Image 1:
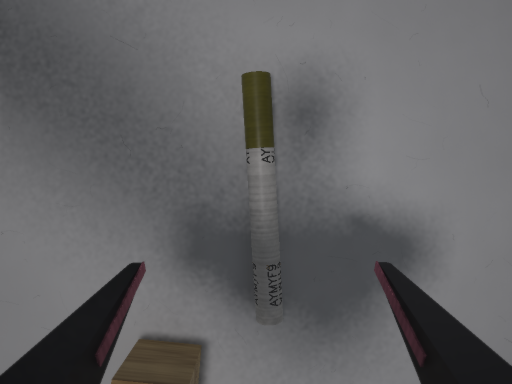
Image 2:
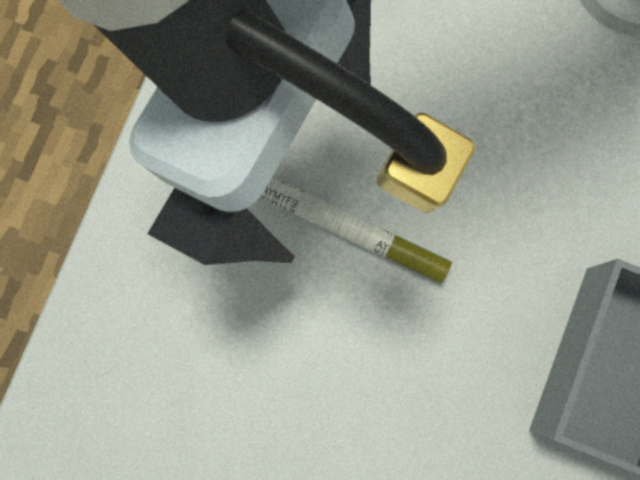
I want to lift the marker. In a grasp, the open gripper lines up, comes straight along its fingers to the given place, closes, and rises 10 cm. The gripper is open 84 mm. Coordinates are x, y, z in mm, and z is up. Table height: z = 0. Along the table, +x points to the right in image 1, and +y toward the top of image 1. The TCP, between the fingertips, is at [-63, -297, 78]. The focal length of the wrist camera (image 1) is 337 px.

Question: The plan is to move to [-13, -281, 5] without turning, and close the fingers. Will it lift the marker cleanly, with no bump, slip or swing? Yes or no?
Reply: No

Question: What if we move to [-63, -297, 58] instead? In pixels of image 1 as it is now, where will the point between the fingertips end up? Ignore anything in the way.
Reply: [259, 251]

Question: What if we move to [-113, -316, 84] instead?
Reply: [117, 324]
